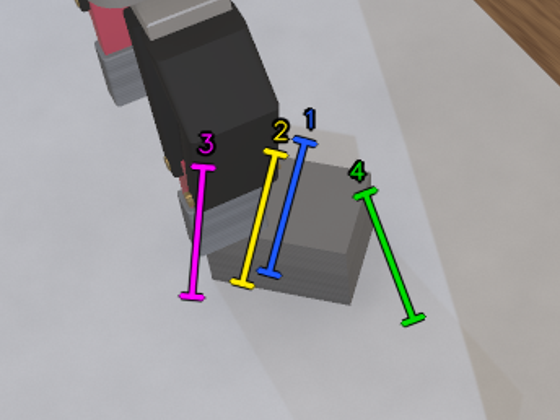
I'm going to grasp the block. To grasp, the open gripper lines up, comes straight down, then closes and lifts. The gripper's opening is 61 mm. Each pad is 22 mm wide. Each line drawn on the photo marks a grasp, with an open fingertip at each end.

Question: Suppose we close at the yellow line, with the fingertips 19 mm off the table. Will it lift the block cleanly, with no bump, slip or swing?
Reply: Yes.
